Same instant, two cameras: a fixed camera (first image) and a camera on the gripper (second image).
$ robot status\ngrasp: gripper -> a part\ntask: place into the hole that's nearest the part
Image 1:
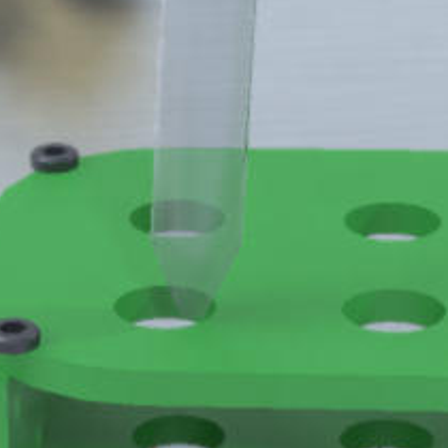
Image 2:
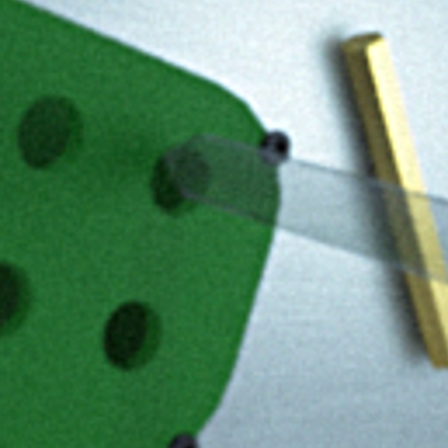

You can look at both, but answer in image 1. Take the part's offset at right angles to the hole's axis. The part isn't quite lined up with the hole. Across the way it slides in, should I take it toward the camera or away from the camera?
away

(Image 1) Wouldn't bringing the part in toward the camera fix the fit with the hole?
No

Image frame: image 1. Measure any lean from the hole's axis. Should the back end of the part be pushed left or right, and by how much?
Left, 3°

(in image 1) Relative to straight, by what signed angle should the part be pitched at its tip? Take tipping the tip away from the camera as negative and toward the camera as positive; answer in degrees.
-2°

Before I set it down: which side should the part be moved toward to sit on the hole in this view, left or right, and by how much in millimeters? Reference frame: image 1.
Left, 2.6 millimeters

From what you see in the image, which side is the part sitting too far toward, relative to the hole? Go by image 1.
The right
